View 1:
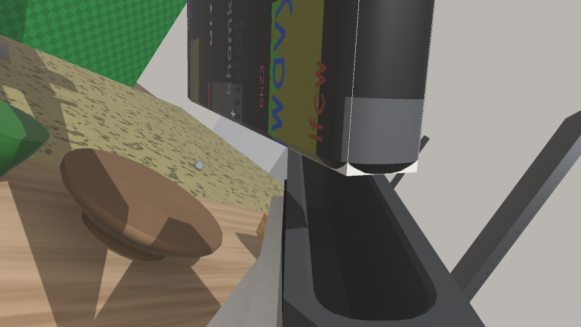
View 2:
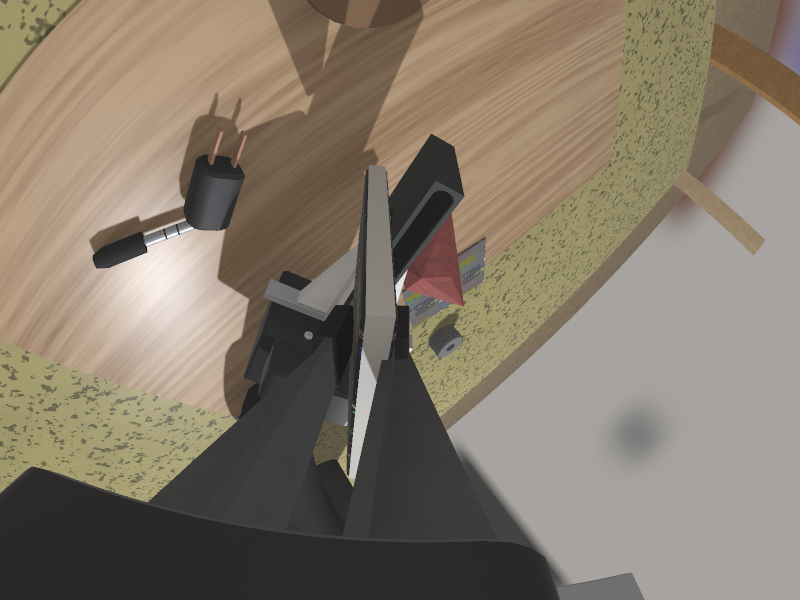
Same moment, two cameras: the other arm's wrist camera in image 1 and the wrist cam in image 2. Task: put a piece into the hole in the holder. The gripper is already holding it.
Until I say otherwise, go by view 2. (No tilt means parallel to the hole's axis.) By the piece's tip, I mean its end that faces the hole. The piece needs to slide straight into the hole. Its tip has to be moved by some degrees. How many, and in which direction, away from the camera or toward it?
4 degrees, toward the camera.
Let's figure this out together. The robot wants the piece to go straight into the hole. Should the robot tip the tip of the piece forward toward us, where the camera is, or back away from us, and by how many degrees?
Forward toward us, 4 degrees.
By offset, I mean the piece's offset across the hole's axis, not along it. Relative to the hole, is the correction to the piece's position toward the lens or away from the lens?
Away from the lens
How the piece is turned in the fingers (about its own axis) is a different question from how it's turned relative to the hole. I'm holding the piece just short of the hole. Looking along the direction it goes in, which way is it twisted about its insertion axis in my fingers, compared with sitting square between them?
Clockwise
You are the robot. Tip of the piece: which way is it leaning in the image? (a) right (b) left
b
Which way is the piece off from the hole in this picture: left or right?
left
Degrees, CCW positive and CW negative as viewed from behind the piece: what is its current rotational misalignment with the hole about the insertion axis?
21°
